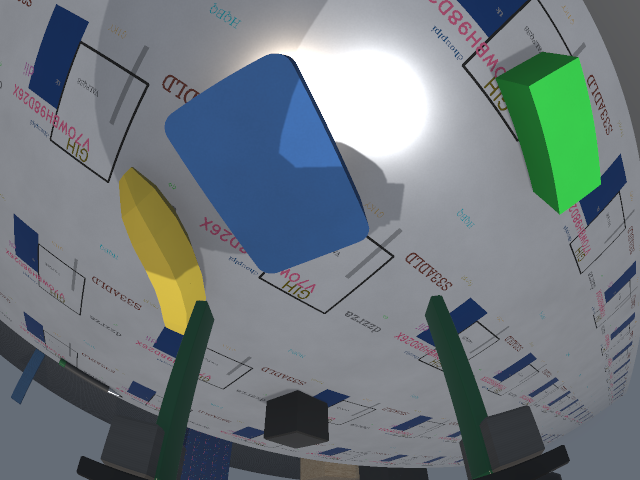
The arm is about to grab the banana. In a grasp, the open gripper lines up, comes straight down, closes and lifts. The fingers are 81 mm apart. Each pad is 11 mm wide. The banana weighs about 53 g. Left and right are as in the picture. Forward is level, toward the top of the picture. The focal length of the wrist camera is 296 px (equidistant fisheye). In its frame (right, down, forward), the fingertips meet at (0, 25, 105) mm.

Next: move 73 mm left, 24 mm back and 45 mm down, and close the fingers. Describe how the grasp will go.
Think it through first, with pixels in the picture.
Open fingertips: (131, 273) and (257, 275)
Their height above the table: 9 mm
Way in: clear.
The fingers overlap it by 18 mm from their tips.
Width at the pads: 31 mm
Once gripped, the pads press on it head-on.
Weight: about 53 g
Center of mass: (169, 271), 7 mm horizontally from the middle of where it's gripped
The pads can hold that.
Answer: It's held firmly, and lifts cleanly.
